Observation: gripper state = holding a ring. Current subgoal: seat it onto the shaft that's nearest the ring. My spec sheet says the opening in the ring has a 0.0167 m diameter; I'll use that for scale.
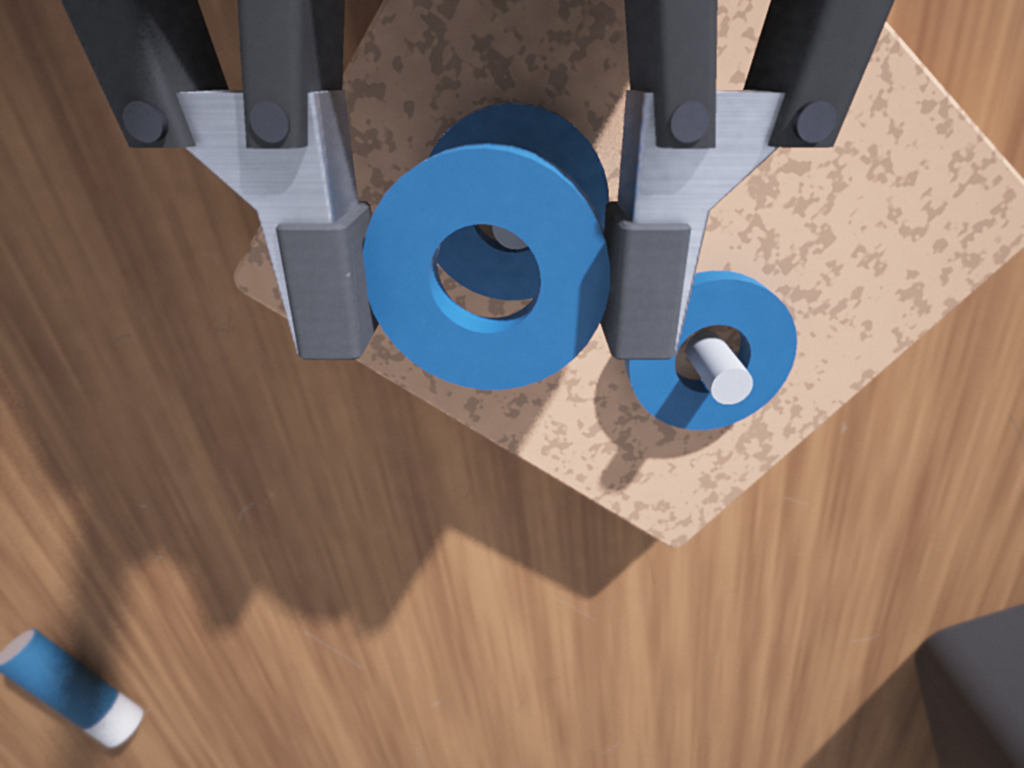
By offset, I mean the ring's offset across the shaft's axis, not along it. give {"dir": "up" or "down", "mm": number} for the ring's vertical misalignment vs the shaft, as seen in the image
{"dir": "down", "mm": 3}

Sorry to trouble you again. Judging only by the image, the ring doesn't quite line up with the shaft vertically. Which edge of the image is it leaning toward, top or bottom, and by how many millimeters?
Bottom, 3 mm

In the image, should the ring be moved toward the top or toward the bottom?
Top

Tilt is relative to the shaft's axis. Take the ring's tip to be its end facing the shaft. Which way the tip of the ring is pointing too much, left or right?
It points too much to the right.

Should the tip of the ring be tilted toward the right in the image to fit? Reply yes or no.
no

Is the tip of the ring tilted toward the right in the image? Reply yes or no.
yes

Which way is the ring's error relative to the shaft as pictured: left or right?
Left

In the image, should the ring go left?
No

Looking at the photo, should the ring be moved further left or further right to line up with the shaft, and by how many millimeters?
Further right, 5 mm
